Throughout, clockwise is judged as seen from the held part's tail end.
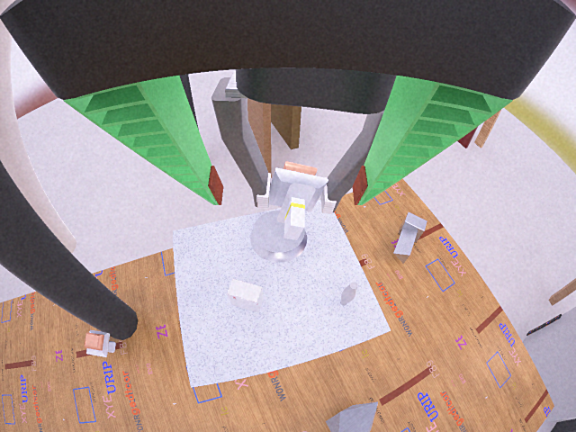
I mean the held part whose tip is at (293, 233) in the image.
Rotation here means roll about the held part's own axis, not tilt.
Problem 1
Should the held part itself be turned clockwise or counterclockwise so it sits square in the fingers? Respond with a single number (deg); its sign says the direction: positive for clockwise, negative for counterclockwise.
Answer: 10
